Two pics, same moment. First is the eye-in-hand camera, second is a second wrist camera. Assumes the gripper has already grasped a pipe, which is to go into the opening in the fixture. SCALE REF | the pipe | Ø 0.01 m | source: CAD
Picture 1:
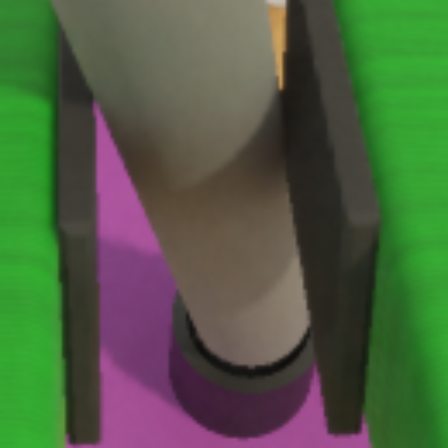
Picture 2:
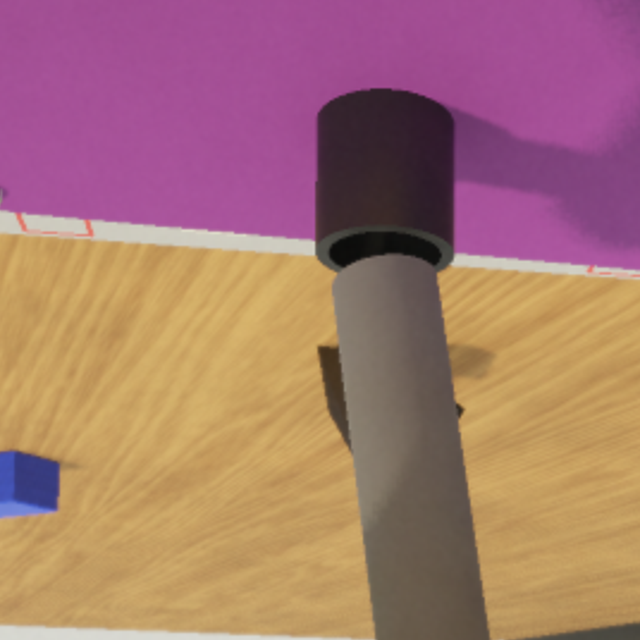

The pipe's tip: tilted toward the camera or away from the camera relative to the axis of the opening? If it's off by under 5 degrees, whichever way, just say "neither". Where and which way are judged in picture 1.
away
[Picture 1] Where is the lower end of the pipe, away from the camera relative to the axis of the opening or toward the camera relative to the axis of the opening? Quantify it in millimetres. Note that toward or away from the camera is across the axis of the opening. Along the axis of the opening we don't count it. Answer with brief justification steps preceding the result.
Picture 1: tip at (251, 305), opening at (249, 316)
Picture 2: tip at (384, 283), opening at (385, 255)
Let g be the gap along the axis, d the offset away from picture 1's camera, and s the offset to the right in picture 1
s ≈ 0.0 mm
In picture 1 it looks 0.9 mm out along the axis: 0.36 g + 0.93 d = 0.9
In picture 2 it looks 2.5 mm out along the axis: 0.92 g + 0.38 d - 0.06 s = 2.5
Solving: g = 2.8 mm, d = -0.1 mm
=> toward, 0.1 mm
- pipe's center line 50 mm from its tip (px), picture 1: (194, 107)
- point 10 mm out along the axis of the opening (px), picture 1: (256, 271)
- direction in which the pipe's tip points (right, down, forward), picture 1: [0.11, 0.42, 0.90]
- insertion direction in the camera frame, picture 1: [-0.02, 0.55, 0.84]
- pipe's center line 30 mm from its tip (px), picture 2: (426, 591)
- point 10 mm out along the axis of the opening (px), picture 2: (384, 359)
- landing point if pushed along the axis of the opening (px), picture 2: (384, 254)
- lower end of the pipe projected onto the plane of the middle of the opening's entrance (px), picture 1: (249, 317)
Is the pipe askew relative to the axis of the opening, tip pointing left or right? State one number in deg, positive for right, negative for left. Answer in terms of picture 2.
-7
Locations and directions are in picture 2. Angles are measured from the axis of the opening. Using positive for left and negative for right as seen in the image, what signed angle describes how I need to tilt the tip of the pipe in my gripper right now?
-7°
